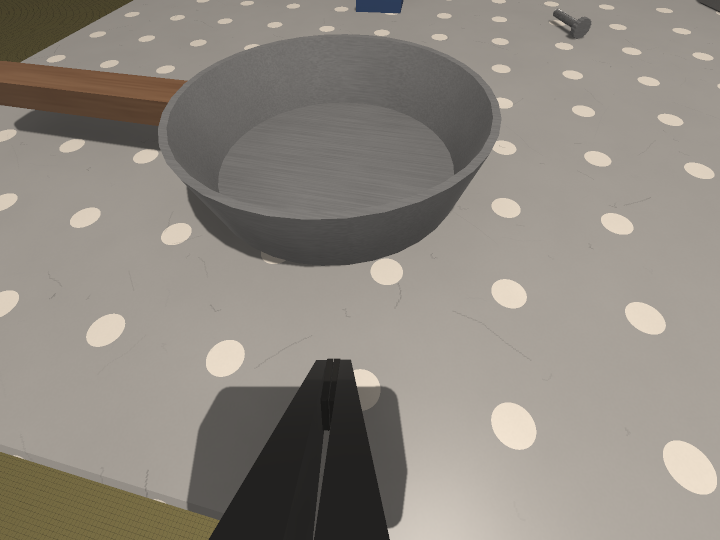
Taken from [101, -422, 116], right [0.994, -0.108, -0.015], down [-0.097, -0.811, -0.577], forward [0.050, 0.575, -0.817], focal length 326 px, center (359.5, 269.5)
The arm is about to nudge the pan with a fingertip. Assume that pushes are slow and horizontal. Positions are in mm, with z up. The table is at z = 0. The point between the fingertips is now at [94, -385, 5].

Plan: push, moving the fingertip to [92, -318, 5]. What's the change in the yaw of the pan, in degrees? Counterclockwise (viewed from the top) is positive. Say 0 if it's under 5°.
0

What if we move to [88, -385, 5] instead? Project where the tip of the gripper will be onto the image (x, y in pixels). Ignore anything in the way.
[315, 373]
